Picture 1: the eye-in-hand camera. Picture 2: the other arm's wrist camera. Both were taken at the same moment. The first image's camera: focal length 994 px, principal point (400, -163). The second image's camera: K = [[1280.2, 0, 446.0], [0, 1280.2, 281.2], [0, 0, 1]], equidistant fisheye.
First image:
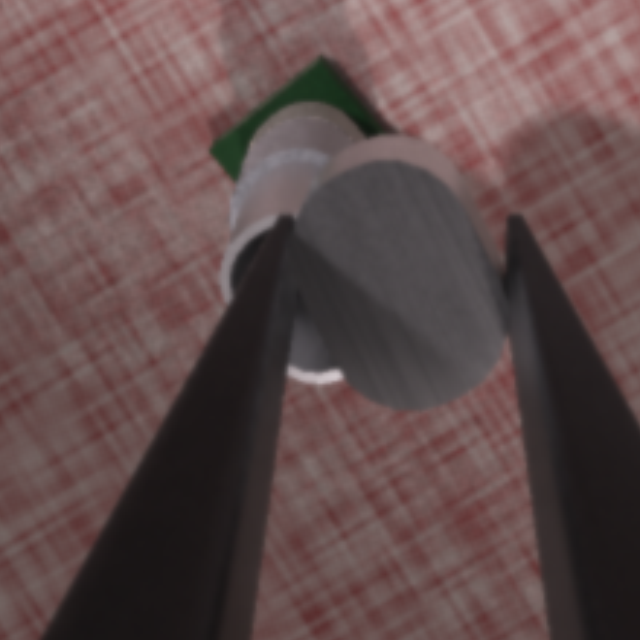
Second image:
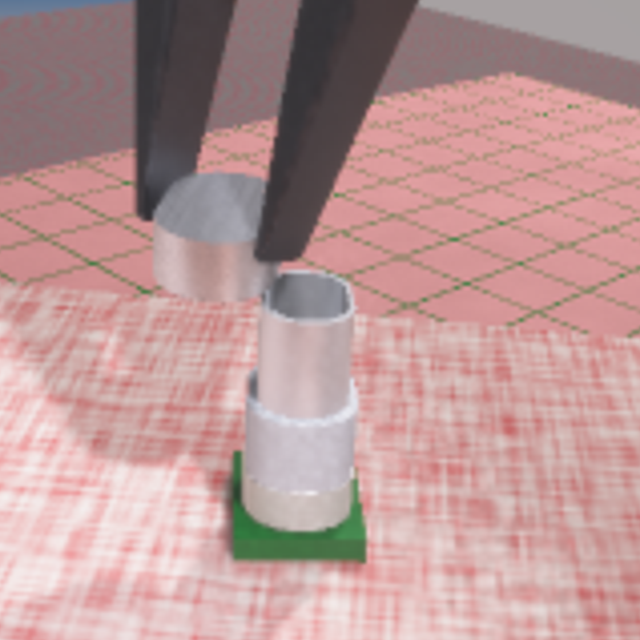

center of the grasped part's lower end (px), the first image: (403, 247)
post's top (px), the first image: (303, 298)
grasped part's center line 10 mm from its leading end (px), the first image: (399, 274)
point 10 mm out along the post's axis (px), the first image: (297, 332)
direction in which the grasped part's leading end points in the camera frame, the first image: [0.05, 0.04, 1.00]
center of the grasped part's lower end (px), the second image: (219, 263)
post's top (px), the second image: (307, 295)
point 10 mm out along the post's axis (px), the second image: (309, 252)
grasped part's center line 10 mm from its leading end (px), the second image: (221, 221)
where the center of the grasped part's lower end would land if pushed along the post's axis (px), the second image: (218, 290)
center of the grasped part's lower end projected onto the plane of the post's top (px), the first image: (402, 229)

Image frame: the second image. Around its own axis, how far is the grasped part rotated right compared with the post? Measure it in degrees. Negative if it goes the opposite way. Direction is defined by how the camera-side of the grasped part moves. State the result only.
-11.9

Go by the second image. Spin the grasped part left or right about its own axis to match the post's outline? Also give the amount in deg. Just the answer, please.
right, 11.9 degrees

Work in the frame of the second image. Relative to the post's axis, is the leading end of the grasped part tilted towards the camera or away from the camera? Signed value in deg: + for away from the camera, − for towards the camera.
6.0

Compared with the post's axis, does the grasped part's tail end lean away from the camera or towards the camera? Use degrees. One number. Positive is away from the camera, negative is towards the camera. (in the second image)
-6.0

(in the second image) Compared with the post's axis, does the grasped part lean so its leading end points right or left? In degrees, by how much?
left, 0.4 degrees

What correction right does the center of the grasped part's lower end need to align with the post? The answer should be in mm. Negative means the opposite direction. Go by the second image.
19.1

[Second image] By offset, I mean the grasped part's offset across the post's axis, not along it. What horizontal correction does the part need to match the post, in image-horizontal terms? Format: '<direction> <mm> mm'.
right 19.1 mm

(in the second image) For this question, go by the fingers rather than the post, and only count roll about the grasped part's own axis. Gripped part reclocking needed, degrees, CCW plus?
-26.9°

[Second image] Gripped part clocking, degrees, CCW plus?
+26.9°

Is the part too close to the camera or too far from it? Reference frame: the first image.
Too close

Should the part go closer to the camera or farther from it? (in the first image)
Farther
